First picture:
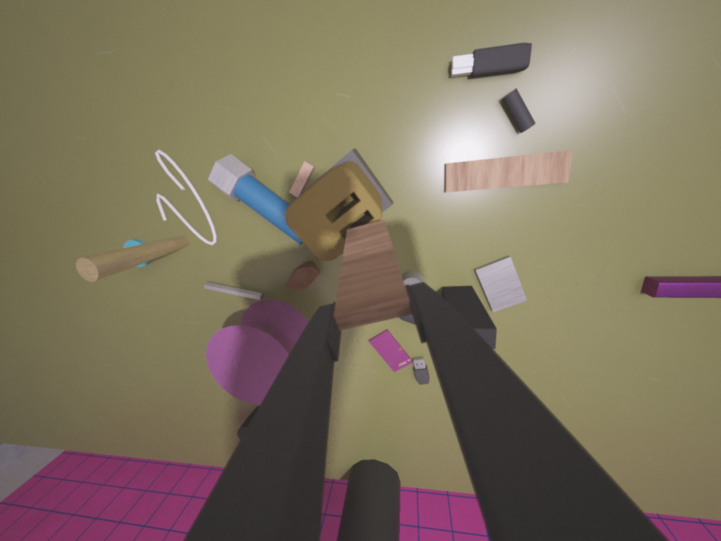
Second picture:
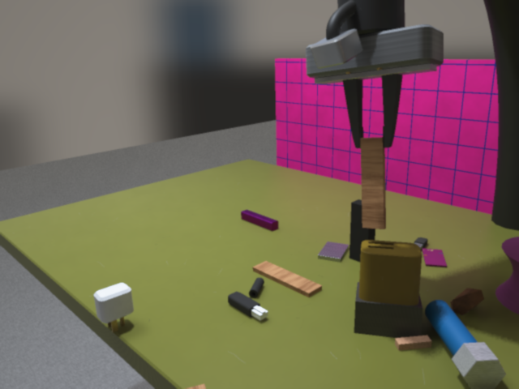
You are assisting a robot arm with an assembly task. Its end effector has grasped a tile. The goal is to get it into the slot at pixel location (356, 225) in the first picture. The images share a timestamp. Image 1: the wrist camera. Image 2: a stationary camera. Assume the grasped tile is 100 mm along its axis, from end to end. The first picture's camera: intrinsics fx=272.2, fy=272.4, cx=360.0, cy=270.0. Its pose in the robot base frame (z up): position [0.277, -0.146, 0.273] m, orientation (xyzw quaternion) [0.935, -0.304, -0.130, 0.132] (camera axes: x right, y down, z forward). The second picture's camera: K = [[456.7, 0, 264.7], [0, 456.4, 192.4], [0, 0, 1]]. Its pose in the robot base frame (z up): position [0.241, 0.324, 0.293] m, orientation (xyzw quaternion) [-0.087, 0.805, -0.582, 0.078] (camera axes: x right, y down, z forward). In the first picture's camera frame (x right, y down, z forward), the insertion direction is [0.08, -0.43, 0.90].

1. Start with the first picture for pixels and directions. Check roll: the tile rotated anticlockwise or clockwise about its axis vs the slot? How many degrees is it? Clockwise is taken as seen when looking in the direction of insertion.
clockwise, 23°
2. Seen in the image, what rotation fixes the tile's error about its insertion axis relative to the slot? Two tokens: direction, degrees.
anticlockwise 23
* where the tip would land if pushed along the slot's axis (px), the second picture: (373, 241)
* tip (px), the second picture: (374, 228)
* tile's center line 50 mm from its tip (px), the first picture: (368, 257)
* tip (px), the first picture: (366, 229)
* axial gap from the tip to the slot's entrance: 15.6 mm
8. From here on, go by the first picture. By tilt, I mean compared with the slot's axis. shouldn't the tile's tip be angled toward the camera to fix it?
yes
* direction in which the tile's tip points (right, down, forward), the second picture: [0.05, 0.99, 0.13]
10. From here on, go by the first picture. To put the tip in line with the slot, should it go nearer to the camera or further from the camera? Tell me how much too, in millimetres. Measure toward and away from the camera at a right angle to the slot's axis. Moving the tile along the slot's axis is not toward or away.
further, 4.3 mm
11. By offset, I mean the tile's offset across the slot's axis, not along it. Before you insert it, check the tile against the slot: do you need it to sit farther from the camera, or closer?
Farther
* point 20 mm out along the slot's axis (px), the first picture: (353, 234)
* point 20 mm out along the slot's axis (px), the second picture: (381, 225)
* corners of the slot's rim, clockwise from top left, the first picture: (338, 232), (367, 209), (374, 218), (345, 240)
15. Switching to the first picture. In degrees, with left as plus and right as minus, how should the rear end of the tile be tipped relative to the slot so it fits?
+4°
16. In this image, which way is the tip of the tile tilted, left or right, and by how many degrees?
Left, 4 degrees
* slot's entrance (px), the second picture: (380, 243)
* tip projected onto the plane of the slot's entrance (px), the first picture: (367, 222)
